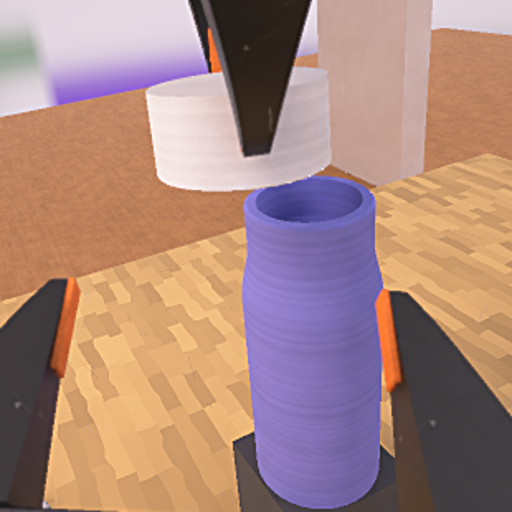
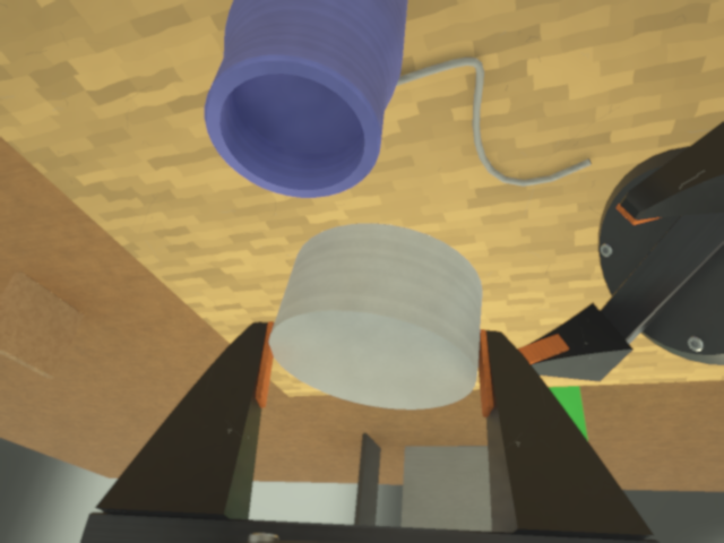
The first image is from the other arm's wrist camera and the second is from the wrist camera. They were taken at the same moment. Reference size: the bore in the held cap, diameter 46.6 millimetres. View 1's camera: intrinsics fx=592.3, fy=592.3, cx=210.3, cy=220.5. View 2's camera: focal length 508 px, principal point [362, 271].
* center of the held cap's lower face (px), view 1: [243, 164]
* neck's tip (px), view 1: [308, 198]
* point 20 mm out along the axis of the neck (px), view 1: [306, 144]
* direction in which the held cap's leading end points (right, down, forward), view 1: [0.11, 0.93, 0.34]
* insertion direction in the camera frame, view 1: [0.10, 0.90, 0.43]
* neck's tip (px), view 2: [292, 138]
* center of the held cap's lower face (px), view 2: [386, 285]
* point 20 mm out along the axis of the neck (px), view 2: [277, 194]
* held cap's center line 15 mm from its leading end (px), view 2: [376, 334]
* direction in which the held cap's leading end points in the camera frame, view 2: [0.19, -0.80, 0.57]
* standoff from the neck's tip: 26.2 mm
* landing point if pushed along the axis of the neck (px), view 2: [392, 212]
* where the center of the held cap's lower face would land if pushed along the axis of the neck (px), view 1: [249, 244]
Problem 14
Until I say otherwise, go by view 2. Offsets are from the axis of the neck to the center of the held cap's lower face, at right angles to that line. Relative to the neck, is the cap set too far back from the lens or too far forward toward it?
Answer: Too far back from the lens, 21.4 mm.
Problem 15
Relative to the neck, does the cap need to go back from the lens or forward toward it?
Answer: Forward toward the lens, 21.4 mm.
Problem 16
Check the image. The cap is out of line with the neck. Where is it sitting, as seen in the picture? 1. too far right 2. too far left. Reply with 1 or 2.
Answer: 1
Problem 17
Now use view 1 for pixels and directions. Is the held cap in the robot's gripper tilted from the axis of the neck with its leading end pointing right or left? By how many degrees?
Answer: 1 degree right
